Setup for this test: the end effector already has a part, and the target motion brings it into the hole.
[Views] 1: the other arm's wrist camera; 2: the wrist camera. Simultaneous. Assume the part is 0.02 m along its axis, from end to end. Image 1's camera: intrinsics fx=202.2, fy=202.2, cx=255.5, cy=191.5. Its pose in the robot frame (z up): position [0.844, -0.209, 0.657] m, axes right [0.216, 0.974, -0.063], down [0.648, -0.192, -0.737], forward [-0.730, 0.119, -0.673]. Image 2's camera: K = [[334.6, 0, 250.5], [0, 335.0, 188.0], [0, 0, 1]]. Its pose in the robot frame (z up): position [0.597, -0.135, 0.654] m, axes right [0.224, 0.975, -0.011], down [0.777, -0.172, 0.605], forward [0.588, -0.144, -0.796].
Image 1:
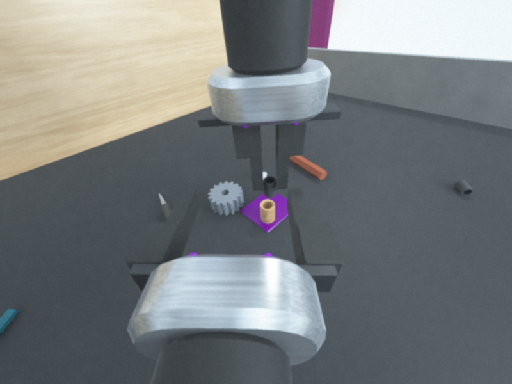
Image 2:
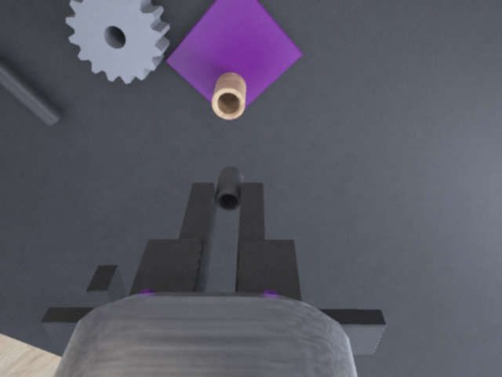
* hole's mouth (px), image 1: (267, 204)
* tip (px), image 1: (270, 193)
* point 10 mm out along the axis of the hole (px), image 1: (267, 198)
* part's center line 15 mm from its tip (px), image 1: (269, 183)
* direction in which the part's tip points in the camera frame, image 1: [0.07, 0.70, 0.71]
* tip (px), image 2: (230, 176)
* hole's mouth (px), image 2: (228, 104)
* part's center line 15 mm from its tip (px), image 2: (228, 195)
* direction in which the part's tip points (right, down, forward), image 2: [0.02, -0.65, 0.76]
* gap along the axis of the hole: 39.6 mm
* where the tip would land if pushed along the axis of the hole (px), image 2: (234, 139)
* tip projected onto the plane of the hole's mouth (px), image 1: (270, 218)
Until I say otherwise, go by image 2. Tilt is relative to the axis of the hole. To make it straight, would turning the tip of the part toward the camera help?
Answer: No
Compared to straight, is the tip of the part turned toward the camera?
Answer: Yes
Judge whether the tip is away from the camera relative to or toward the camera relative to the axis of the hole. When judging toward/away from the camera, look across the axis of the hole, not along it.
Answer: away
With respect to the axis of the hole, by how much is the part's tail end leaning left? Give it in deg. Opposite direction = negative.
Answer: 0.0
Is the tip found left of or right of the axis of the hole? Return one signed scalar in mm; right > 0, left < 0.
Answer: +6.3
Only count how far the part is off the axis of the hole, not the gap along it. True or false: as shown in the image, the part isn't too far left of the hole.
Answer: True
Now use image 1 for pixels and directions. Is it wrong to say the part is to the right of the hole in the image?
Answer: No
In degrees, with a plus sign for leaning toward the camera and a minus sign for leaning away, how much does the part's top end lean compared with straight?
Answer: +3.3°
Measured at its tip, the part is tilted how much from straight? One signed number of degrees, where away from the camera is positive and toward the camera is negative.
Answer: +3.3°
